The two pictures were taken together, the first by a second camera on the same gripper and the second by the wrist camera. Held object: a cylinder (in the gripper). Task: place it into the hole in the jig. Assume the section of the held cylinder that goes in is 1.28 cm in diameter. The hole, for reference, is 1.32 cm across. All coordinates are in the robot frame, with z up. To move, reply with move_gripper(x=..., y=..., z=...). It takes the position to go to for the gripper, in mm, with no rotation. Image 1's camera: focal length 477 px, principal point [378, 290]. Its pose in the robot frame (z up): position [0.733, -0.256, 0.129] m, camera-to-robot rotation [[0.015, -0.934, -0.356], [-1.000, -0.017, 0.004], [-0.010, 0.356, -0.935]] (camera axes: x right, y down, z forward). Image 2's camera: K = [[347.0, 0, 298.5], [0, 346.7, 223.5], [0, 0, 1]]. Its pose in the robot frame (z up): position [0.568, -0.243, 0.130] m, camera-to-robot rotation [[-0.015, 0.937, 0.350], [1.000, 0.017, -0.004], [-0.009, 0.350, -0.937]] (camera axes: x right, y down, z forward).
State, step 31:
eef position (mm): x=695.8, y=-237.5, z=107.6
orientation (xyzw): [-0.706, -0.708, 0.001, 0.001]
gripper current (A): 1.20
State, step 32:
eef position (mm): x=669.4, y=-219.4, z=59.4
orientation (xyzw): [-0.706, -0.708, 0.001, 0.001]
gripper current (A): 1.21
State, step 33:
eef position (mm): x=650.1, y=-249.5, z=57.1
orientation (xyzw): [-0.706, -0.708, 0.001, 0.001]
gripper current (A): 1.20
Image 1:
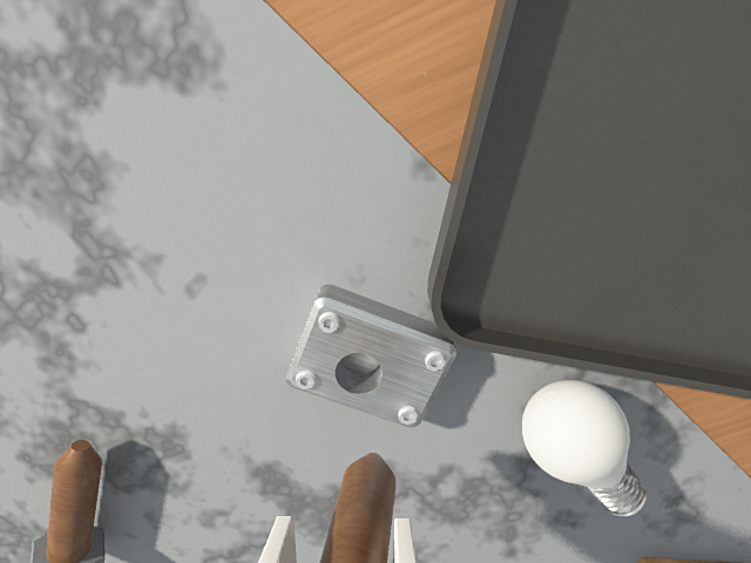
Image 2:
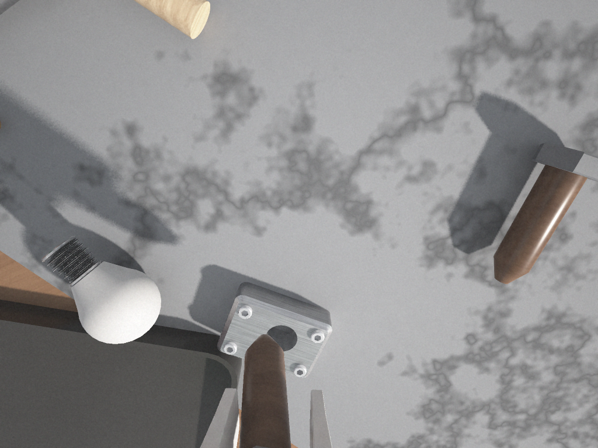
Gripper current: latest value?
1.20 A
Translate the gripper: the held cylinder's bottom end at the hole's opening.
move_gripper(x=664.5, y=-244.7, z=38.5)
